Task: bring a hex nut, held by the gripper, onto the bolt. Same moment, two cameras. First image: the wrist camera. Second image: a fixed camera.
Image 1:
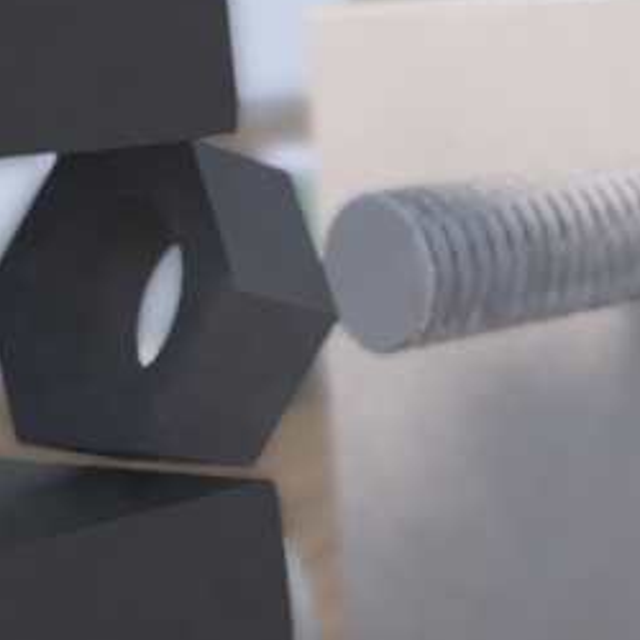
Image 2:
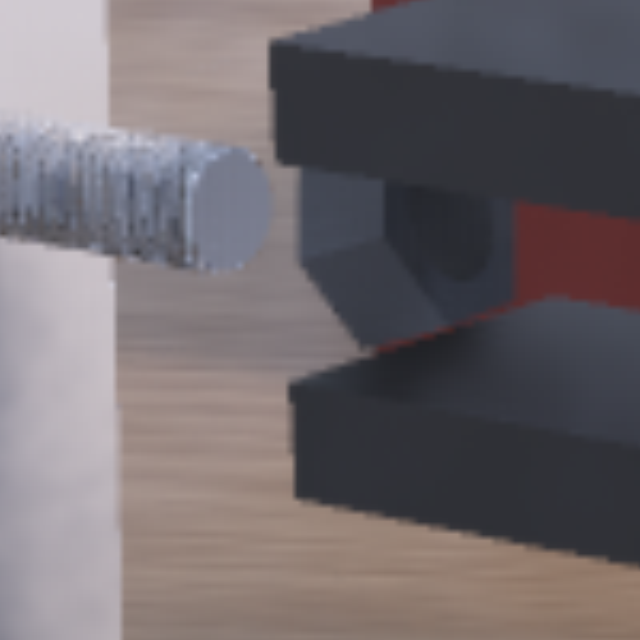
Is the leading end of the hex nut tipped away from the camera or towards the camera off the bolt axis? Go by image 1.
away
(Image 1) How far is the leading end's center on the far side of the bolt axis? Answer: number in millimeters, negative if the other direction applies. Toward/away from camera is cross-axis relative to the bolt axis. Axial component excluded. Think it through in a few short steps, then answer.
Image 1: leading end at (212, 318), bolt at (371, 274)
Image 2: leading end at (361, 237), bolt at (231, 211)
Let g be the gap along the axis, d the offset away from image 1's camera, and s the offset downward in image 1
s ≈ 0.6 mm
In image 1 it looks 7.2 mm out along the axis: 0.75 g + 0.66 d = 7.2
In image 2 it looks 8.0 mm out along the axis: 0.72 g - 0.63 d + 0.29 s = 8.0
Solving: g = 10.2 mm, d = -0.7 mm
=> -0.7
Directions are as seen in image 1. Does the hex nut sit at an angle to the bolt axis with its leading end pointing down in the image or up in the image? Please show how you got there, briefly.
Leading end at (212, 318)
10 mm back along its center line: (45, 276)
If it were straight, that would be at (14, 355)
The difference has a component of 71.3 px up in the image
At about 25.04 px/mm, that's 71.3 / 25.04 = 2.8 mm
Its back end leans asin(2.8 / 10) = 16° that way, so its leading end points down in the image
=> down
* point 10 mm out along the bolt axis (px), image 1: (203, 305)
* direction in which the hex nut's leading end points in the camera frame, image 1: [0.56, 0.27, 0.78]
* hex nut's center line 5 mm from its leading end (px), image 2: (426, 218)
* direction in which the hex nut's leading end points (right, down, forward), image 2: [-0.77, 0.14, 0.62]
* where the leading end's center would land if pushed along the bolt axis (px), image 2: (240, 217)
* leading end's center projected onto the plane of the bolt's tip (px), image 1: (384, 285)
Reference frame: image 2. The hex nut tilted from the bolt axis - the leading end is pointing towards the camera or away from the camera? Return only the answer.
towards
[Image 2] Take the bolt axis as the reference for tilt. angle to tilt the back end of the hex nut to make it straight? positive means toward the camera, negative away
+5°
